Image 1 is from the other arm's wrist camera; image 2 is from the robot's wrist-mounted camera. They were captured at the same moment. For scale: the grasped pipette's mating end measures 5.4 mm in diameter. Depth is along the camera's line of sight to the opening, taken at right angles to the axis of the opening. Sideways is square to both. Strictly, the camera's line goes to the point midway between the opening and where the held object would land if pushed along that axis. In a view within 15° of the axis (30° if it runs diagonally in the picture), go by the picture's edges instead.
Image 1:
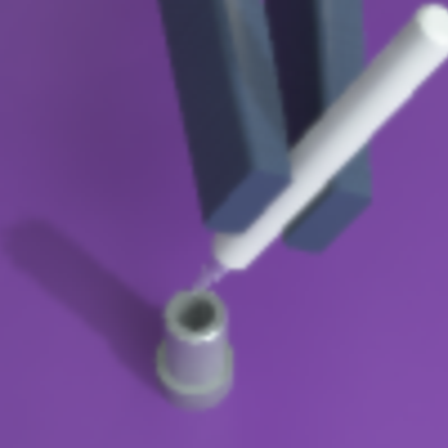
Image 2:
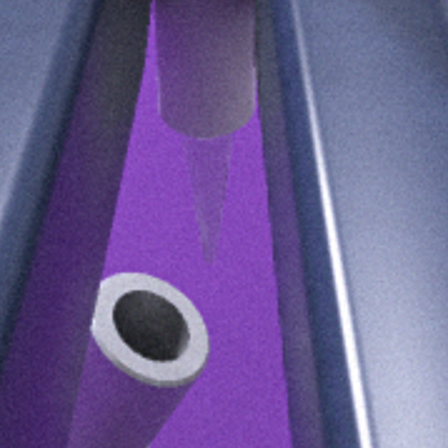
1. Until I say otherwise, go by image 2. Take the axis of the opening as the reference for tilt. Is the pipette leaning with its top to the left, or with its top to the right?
Top to the left
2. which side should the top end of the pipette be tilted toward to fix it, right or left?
right
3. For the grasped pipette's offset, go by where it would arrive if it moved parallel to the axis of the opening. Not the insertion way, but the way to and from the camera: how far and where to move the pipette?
2.1 mm closer to the camera
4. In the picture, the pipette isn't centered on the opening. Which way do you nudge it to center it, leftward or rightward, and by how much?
Leftward, 1.1 mm
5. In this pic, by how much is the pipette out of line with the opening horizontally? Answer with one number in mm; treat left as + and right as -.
-1.1 mm
